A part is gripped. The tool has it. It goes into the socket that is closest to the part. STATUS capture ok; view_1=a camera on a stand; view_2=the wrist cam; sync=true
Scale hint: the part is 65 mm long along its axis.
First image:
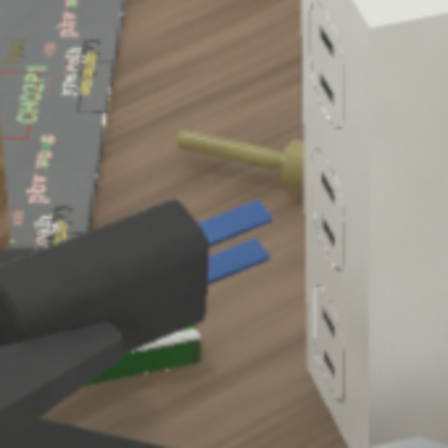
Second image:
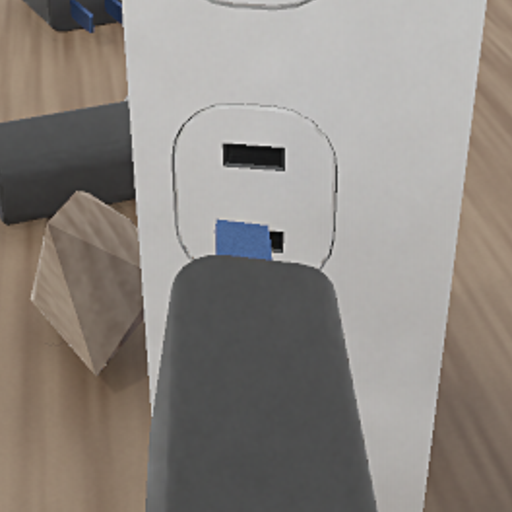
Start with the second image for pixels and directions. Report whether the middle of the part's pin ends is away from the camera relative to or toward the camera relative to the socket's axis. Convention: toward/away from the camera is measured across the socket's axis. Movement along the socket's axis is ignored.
away
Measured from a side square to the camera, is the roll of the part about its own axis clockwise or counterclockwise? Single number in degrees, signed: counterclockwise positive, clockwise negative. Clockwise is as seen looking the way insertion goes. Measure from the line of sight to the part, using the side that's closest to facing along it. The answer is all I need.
-11
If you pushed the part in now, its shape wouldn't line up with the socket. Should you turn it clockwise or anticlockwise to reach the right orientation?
Turn it anticlockwise.
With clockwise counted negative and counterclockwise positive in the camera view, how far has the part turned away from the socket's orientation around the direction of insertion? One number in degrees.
-10°
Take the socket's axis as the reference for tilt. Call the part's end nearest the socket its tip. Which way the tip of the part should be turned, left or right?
It should be turned to the right.
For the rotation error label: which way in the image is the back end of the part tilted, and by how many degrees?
Right, 12°
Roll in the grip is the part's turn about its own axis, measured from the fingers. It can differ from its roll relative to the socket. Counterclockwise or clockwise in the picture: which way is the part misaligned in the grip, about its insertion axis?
clockwise
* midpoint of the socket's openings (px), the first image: [328, 209]
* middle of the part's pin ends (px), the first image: [265, 229]
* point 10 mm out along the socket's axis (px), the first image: [285, 219]
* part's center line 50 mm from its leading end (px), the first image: [63, 310]
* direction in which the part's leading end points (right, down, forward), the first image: [0.80, -0.33, 0.50]
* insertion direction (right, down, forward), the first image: [0.91, -0.20, 0.36]
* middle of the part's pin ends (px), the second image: [233, 269]
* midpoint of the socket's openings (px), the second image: [253, 199]
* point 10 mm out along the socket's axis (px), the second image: [240, 238]
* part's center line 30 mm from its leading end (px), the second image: [242, 438]
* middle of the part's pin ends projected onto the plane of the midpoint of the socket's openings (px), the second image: [253, 210]
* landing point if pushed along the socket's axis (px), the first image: [328, 215]
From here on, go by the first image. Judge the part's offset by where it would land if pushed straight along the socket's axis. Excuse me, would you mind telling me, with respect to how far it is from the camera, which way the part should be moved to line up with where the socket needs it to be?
Nearer the camera
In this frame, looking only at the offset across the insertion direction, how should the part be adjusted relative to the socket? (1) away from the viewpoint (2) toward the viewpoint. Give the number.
2
